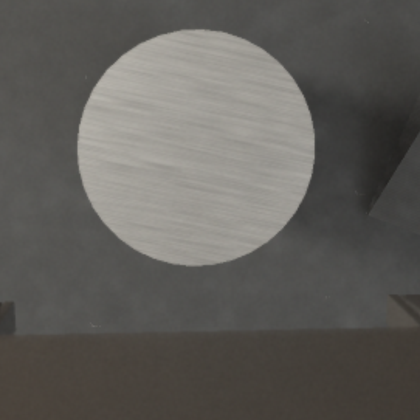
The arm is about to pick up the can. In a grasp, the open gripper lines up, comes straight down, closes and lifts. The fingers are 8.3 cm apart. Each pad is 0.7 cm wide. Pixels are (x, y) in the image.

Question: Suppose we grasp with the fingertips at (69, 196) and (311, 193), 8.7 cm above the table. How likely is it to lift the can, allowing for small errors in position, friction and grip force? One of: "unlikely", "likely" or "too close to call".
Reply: too close to call
